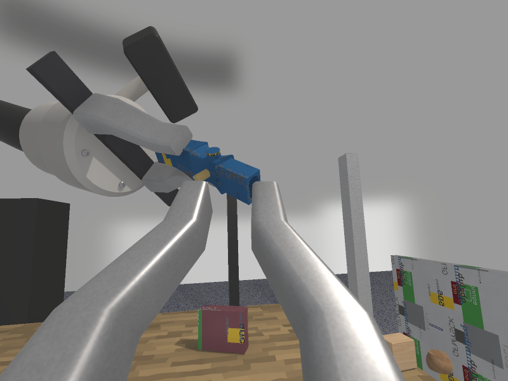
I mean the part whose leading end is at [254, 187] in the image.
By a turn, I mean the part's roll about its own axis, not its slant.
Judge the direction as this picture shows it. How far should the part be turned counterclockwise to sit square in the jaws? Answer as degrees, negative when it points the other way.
20

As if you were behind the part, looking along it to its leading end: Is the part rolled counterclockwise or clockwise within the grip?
Counterclockwise
